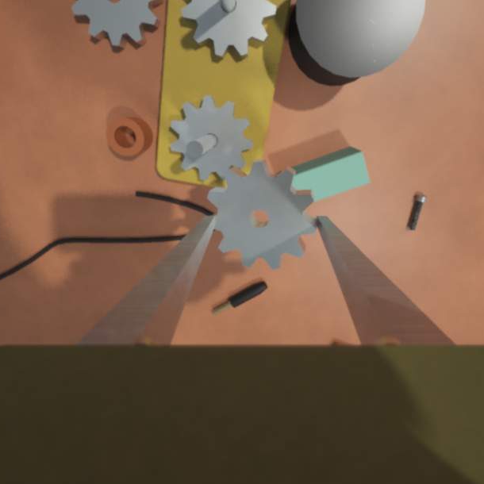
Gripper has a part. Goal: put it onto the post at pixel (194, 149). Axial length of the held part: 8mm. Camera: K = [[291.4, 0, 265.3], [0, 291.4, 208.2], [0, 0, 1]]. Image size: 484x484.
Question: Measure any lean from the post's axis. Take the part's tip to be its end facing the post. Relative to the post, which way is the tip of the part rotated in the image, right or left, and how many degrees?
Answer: Right, 11 degrees
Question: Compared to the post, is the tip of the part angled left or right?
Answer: Right.
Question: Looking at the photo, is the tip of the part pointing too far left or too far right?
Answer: It's pointing too far right.
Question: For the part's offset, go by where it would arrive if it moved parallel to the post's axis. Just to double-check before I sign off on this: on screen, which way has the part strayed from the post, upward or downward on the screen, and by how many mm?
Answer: Downward, 28 mm
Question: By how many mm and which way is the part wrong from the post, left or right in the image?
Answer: 31 mm right
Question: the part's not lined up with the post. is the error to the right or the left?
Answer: to the right
